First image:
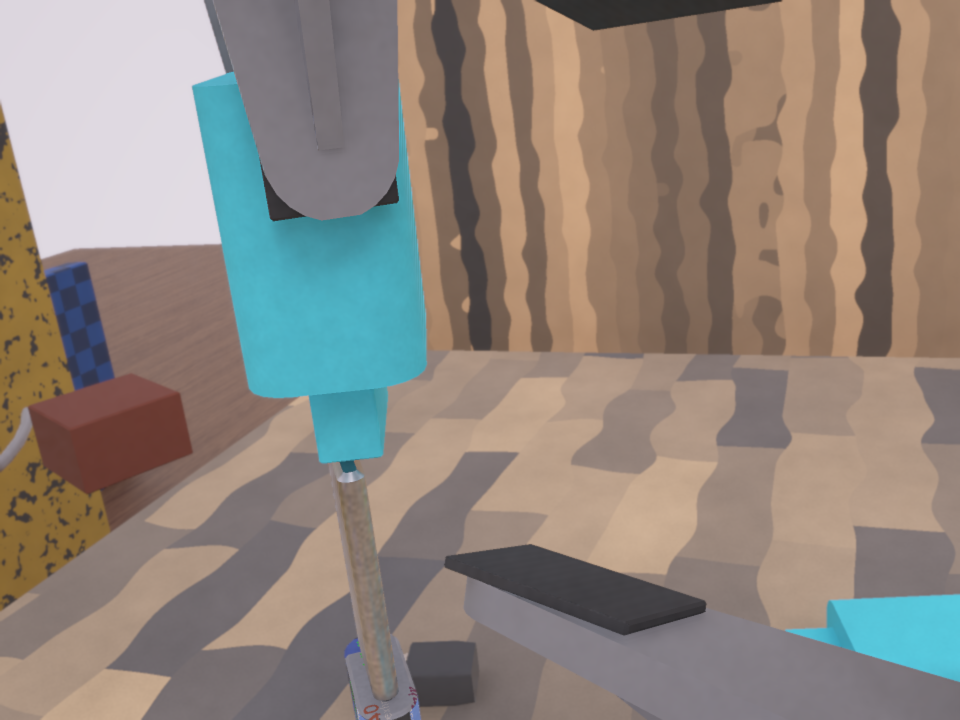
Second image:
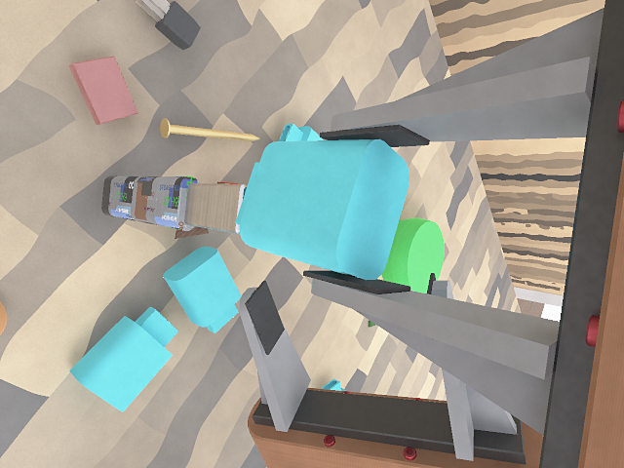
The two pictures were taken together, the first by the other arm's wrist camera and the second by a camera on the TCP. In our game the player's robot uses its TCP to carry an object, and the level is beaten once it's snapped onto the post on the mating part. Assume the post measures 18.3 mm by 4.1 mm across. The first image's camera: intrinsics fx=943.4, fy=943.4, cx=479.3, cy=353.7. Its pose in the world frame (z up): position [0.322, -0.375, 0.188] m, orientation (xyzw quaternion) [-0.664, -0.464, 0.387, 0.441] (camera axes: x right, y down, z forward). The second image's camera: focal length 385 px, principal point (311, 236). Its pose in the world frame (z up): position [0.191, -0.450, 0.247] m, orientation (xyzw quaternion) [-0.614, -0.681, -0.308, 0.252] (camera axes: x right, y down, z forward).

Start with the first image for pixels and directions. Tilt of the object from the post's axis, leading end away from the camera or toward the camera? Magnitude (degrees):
away, 2°
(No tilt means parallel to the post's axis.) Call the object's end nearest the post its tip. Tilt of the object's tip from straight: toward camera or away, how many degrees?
Away, 2°
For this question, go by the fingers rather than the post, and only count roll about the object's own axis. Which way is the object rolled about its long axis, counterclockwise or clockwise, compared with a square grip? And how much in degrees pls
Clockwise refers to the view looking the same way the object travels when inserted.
clockwise, 13°
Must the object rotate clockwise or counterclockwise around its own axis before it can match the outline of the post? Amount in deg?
counterclockwise, 13°
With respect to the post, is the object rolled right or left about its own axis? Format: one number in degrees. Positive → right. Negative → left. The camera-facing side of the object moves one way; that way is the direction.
-13
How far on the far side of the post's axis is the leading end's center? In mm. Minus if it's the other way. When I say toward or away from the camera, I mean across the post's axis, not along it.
5.4
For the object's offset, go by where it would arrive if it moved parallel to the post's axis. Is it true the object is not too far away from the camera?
No
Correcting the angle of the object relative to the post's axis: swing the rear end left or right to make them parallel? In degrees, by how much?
0°
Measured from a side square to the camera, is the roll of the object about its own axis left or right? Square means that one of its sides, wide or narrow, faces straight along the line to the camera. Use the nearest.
left
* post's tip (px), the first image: (342, 451)
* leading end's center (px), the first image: (356, 427)
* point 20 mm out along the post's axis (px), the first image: (322, 324)
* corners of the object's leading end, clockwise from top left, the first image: (333, 401), (388, 395), (383, 458), (319, 464)
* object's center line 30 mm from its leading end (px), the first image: (328, 240)
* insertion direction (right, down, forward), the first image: [0.10, 0.94, 0.31]
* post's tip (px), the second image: (243, 209)
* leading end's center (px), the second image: (254, 196)
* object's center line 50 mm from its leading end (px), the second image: (364, 211)
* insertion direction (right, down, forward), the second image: [-0.72, -0.11, 0.68]
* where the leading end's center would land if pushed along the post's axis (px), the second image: (252, 196)
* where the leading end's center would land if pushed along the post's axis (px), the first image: (357, 435)
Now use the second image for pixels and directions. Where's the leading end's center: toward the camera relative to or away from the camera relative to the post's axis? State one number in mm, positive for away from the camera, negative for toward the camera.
3.3
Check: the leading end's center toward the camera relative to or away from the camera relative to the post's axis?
away
